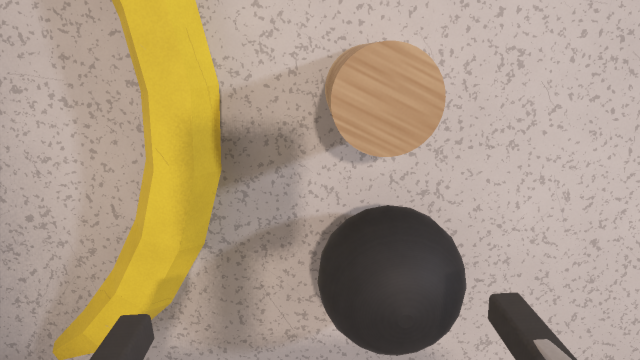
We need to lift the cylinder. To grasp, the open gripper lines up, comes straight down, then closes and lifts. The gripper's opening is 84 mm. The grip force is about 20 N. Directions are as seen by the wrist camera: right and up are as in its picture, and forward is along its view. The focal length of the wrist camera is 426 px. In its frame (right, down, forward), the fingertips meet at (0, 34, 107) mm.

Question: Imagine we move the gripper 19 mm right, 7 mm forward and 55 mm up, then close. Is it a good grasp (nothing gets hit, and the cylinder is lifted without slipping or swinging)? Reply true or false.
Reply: false

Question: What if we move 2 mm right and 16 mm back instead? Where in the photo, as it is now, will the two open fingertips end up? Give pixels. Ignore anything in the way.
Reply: (132, 351) and (524, 328)

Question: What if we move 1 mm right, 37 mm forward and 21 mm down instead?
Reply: (198, 350) and (447, 336)

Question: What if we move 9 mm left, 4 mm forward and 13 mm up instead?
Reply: (122, 271) and (445, 253)
